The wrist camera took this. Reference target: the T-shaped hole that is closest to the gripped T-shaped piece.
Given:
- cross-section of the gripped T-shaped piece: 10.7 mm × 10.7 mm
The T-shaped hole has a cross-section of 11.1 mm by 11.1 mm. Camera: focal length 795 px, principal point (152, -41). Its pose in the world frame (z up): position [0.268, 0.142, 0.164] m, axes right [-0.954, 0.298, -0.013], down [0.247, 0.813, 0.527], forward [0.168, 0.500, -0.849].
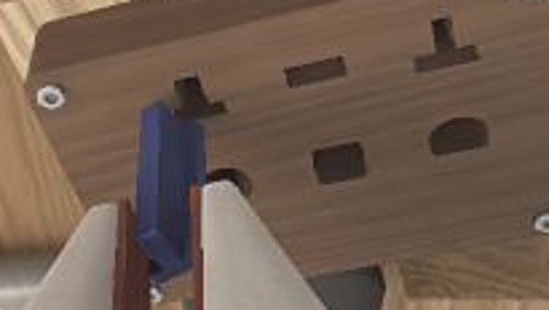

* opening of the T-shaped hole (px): (193, 99)
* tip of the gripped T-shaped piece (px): (166, 120)
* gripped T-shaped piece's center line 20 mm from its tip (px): (165, 193)
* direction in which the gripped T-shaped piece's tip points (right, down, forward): [0.03, -0.46, 0.89]
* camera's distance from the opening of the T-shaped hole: 16.1 cm
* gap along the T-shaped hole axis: 2.4 mm
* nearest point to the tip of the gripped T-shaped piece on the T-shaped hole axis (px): (193, 107)
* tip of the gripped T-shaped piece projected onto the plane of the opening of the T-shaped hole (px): (166, 112)

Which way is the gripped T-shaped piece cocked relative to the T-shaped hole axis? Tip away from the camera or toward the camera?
away

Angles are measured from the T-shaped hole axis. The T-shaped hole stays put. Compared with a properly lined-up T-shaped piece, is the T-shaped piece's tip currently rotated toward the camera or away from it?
The tip is rotated 4° away from the camera.

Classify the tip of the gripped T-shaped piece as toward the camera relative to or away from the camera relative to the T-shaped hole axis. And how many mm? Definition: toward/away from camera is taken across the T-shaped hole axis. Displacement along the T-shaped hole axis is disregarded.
3.2 mm away

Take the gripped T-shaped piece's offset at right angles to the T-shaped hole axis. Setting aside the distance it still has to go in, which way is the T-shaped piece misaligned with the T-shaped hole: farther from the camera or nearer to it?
Farther

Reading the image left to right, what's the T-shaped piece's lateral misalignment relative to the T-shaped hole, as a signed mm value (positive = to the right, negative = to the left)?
-5.4 mm

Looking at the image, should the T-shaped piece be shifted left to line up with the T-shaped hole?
No

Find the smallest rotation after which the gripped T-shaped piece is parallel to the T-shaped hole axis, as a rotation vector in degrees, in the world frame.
[-4, 0, 0]

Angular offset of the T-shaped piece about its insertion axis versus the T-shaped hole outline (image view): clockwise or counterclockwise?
counterclockwise

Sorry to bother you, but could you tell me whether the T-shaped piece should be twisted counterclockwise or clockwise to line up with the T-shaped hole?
Clockwise

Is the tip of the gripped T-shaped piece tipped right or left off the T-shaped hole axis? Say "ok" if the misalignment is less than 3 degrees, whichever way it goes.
ok

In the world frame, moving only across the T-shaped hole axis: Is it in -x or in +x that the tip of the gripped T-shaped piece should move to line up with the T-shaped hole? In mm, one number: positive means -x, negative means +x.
6.0

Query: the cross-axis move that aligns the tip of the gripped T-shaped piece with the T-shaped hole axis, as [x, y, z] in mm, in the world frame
[-6.0, -1.7, 0.0]

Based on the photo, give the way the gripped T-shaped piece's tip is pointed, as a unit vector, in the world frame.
[0.01, 0.07, -1.00]
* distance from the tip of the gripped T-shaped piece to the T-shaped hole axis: 6.3 mm
